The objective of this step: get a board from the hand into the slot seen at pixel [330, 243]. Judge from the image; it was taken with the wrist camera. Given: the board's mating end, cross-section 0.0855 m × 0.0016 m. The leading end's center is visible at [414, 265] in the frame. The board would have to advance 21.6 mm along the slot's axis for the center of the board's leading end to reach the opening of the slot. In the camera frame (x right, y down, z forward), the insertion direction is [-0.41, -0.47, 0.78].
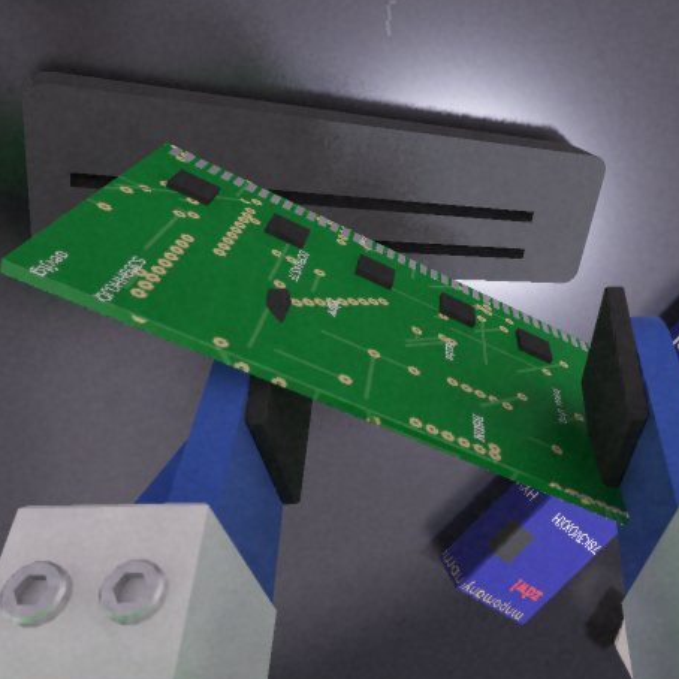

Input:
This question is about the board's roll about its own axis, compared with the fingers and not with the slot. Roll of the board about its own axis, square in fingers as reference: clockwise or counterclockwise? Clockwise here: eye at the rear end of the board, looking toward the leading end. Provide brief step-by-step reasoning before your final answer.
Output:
Across its leading end, its midline runs from [179, 152] to [612, 359]
Square in the fingers, that would run from [172, 266] to [650, 264]
So it's rolled about 28° clockwise
Answer: clockwise
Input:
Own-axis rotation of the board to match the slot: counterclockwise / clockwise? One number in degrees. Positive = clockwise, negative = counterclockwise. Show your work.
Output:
Across its leading end, its midline runs from [179, 152] to [612, 359]
Matched to the slot, that would run from [167, 219] to [640, 307]
So it's rolled about 16° clockwise
Answer: -16
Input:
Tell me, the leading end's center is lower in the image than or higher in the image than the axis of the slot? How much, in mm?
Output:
2.4 mm higher
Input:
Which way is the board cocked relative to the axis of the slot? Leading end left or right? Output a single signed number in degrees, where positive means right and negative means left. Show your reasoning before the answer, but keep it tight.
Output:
Leading end at [414, 265]
30 mm back along its center line: [406, 350]
If it were straight, that would be at [489, 344]
The difference has a component of 78.6 px left
At about 6.95 px/mm, that's 78.6 / 6.95 = 11.3 mm
Its rear end leans asin(11.3 / 30) = 22° that way, so its leading end points right
Answer: 22
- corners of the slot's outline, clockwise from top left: [81, 223], [519, 248], [517, 258], [81, 237]
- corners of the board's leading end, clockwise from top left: [180, 148], [615, 355], [610, 362], [177, 157]
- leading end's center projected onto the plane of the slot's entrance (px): [376, 224]
